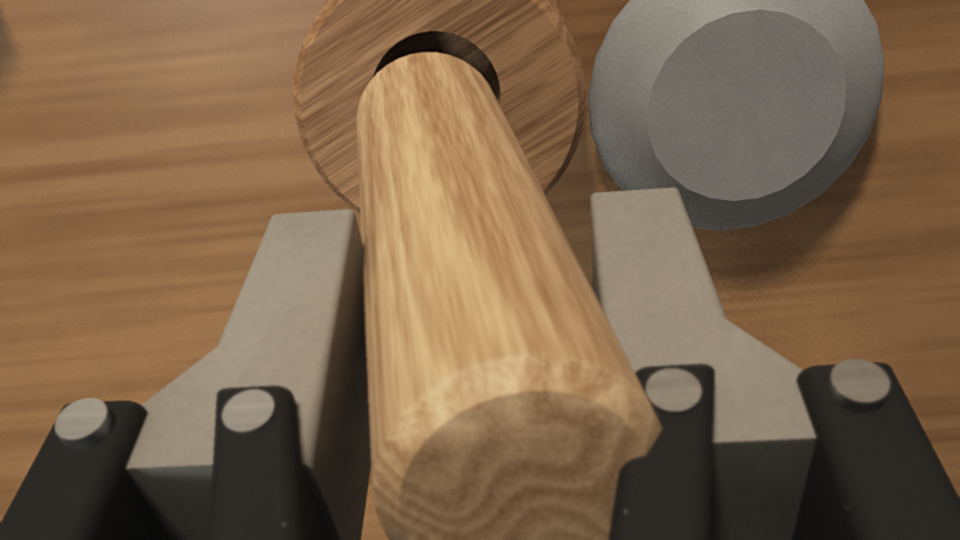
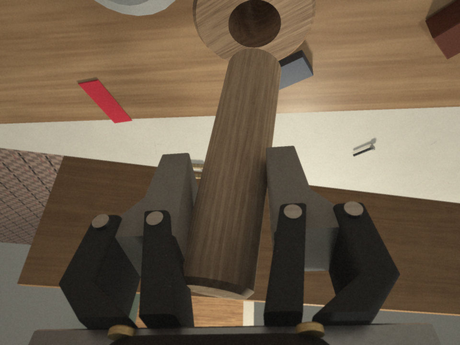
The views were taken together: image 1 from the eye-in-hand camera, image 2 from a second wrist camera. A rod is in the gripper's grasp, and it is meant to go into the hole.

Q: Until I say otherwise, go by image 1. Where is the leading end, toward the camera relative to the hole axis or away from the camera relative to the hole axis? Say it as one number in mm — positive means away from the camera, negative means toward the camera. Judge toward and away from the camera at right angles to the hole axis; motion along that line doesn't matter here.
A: -3.4
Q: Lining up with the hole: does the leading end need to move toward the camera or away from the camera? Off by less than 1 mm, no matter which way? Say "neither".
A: Away
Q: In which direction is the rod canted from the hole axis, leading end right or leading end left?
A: Left
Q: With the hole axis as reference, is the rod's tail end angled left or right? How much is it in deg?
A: Right, 7 deg
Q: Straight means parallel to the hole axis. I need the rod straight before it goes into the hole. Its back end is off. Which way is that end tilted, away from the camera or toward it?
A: Toward the camera.
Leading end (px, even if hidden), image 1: (427, 119)
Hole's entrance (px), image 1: (435, 96)
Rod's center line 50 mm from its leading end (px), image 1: (460, 244)
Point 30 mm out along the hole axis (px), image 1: (429, 149)
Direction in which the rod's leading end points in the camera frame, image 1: [-0.13, -0.45, 0.88]
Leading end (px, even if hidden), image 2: (254, 67)
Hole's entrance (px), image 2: (254, 25)
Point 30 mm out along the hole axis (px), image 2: (254, 69)
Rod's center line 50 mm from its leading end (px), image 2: (237, 161)
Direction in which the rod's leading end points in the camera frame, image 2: [0.17, -0.87, 0.47]
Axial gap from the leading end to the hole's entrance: 25.0 mm
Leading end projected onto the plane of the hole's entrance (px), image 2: (255, 31)
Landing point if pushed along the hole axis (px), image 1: (432, 78)
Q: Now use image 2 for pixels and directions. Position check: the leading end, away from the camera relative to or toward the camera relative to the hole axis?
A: Away
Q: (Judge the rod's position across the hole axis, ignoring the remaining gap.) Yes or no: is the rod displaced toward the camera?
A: No
